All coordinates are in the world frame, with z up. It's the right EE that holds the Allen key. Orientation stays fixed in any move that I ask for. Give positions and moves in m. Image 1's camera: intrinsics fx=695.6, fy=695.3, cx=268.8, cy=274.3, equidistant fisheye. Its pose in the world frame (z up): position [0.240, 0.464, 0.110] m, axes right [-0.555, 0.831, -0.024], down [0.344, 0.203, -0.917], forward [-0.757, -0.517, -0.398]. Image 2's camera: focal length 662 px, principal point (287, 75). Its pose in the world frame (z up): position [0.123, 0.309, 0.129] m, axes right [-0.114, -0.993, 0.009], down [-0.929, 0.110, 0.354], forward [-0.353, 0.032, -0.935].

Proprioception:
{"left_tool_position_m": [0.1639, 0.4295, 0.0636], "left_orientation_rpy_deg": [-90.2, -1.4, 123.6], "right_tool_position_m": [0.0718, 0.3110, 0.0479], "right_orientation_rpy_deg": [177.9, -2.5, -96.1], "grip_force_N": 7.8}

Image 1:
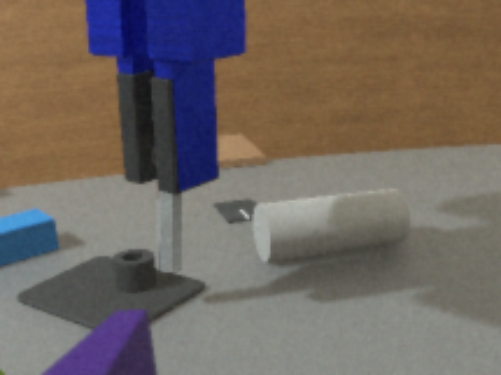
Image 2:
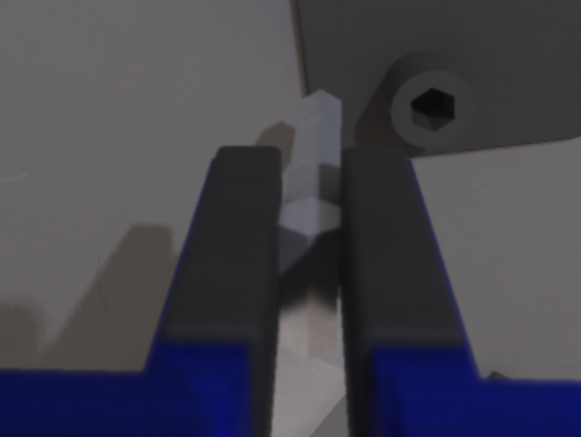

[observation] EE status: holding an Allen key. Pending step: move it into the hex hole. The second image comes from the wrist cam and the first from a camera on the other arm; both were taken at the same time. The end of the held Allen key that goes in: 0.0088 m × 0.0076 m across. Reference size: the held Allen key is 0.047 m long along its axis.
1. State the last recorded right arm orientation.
[177.9, -2.5, -96.1]
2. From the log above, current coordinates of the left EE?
[0.1639, 0.4295, 0.0636]
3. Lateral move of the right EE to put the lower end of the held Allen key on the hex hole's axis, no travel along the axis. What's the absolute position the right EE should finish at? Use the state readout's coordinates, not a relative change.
[0.0690, 0.2899, 0.0479]
